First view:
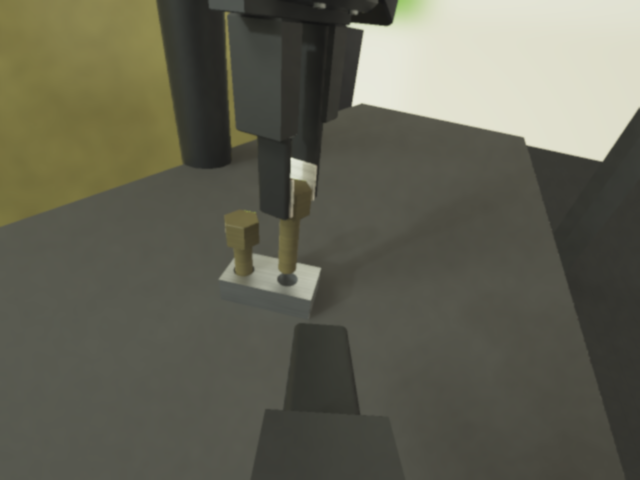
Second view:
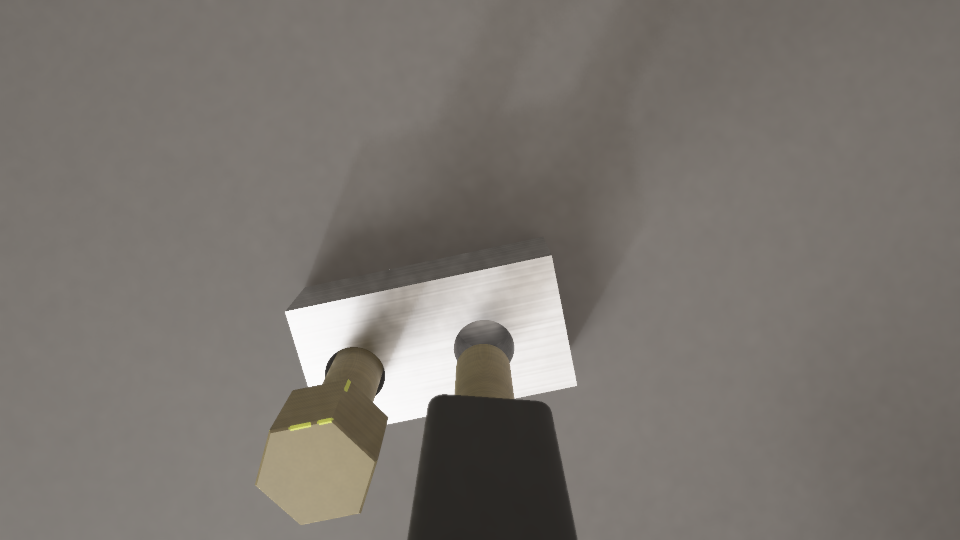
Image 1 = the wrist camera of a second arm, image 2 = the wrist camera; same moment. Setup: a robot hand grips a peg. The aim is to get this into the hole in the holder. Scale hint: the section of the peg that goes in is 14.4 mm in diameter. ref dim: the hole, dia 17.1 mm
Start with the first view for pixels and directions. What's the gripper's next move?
It's lined up and straight, so slide it straight in.
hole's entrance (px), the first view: (287, 279)
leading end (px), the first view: (287, 268)
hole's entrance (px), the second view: (484, 348)
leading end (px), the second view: (483, 369)
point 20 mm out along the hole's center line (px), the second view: (485, 378)
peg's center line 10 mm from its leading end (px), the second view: (483, 385)
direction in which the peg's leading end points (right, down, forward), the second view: [-0.01, -0.26, 0.97]
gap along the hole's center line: 12.4 mm
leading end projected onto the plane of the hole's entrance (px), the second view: (482, 351)
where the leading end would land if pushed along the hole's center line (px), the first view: (286, 279)
